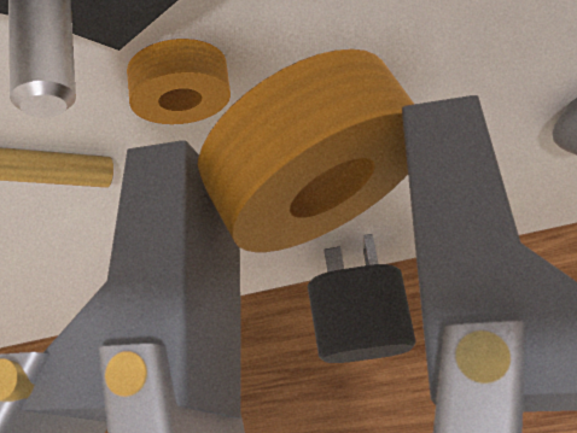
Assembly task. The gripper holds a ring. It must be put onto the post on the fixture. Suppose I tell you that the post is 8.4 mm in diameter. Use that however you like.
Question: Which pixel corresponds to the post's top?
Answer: [43, 106]

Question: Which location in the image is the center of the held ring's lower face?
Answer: [292, 126]

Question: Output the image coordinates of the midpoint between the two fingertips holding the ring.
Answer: [308, 159]

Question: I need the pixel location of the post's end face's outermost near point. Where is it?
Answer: [38, 94]

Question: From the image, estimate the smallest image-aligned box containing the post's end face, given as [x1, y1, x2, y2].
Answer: [19, 94, 66, 117]

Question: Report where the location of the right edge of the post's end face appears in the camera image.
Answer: [66, 104]

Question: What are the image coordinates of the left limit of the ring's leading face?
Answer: [196, 165]

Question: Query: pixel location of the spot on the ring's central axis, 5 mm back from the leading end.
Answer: [312, 157]

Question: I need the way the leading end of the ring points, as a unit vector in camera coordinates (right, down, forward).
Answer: [-0.43, -0.80, 0.42]

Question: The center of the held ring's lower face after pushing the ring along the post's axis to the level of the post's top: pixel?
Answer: [283, 72]

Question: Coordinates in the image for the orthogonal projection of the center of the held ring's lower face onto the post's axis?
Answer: [45, 160]

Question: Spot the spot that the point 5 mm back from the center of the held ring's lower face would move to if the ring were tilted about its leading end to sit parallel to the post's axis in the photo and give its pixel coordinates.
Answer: [298, 162]

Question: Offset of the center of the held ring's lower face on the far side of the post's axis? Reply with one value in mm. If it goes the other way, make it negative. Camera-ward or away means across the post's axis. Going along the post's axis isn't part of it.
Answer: -3

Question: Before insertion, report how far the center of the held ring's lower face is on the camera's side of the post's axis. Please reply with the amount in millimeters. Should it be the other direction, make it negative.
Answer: 3

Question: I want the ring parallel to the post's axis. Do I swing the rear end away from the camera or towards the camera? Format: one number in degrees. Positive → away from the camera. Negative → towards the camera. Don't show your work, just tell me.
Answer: 6

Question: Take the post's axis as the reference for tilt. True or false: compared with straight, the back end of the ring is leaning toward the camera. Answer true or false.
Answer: true

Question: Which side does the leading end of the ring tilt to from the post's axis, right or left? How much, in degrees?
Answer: Left, 19°

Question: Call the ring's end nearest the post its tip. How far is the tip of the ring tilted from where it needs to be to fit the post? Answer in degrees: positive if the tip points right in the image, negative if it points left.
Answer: -19°
